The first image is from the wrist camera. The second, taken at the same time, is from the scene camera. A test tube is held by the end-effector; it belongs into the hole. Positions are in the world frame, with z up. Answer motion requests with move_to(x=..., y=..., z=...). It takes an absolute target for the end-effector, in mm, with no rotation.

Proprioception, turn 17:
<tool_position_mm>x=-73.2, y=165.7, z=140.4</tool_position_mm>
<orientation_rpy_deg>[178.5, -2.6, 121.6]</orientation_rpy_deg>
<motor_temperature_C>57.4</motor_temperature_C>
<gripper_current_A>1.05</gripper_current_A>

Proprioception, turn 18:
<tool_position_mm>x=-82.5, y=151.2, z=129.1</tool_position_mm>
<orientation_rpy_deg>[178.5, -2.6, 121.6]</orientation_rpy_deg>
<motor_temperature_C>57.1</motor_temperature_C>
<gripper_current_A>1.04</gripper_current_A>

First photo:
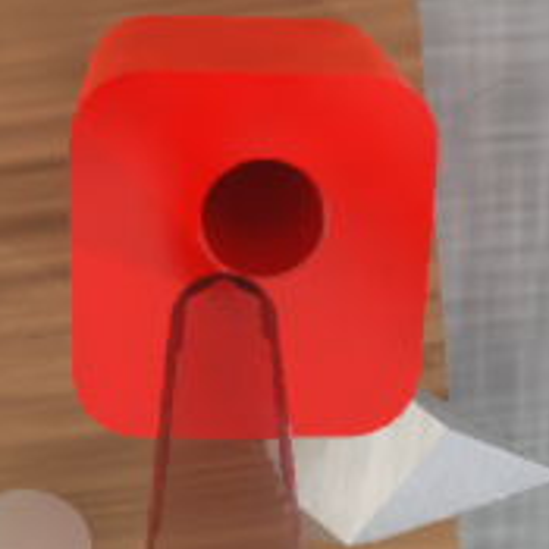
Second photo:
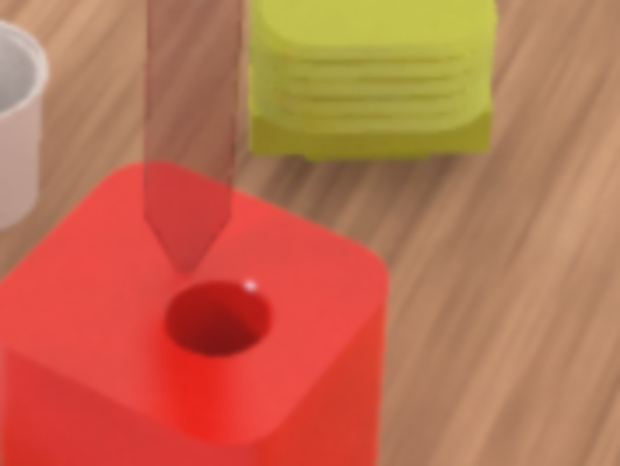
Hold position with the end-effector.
move_to(x=-82.5, y=151.2, z=129.1)
